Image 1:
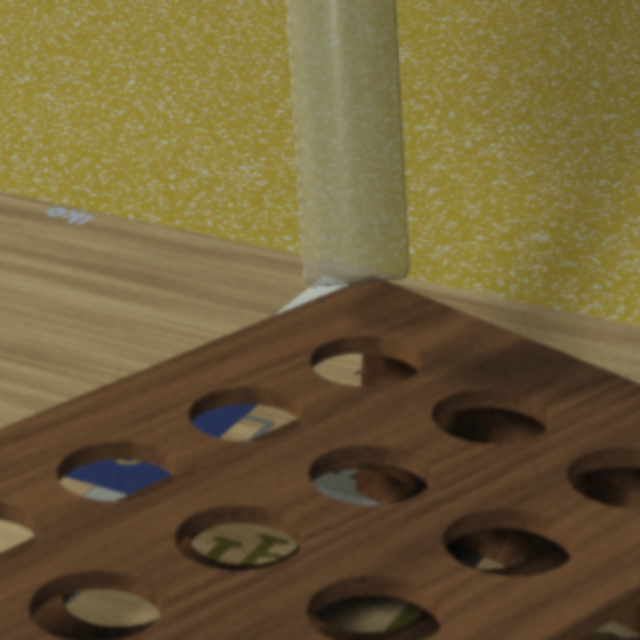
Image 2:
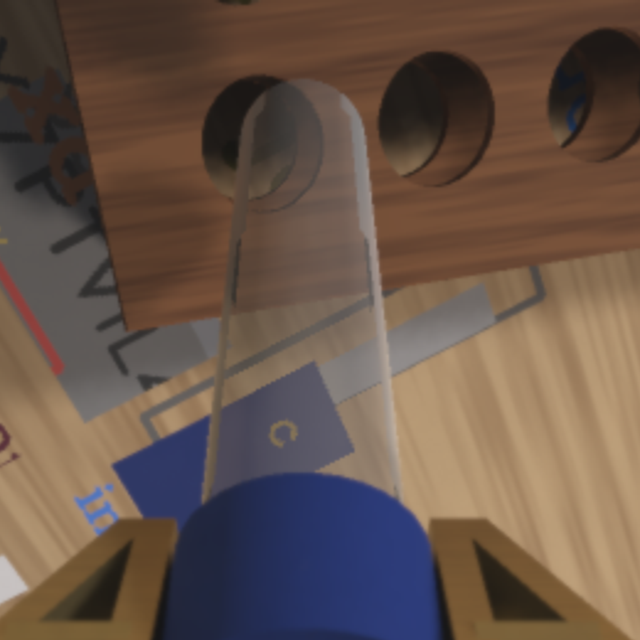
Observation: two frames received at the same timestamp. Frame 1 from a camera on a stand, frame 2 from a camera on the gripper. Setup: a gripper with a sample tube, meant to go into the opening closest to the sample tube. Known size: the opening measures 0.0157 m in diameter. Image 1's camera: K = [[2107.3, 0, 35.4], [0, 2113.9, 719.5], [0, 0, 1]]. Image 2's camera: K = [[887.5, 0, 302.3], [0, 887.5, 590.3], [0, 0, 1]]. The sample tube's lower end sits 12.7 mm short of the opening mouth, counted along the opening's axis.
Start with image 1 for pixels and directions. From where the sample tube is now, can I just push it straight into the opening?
Not yet. Tilt the sample tube's rear end 6° to the right and 23° nearer to the camera, pivoting on its tip. Shift the sample tube 2 mm to the right and 2 mm further from the camera. Then slide it straight in.
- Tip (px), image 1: (357, 282)
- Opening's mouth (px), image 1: (366, 360)
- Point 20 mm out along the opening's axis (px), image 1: (373, 224)
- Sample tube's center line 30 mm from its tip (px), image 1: (343, 51)
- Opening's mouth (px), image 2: (263, 145)
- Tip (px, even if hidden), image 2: (302, 143)
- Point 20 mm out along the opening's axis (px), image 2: (289, 151)
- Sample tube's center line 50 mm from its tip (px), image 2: (302, 422)
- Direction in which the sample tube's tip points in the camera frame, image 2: [0.00, -0.76, 0.65]
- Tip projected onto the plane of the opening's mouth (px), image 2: (284, 140)
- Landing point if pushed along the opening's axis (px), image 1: (353, 367)
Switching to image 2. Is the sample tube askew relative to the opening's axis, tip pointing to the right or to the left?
Right
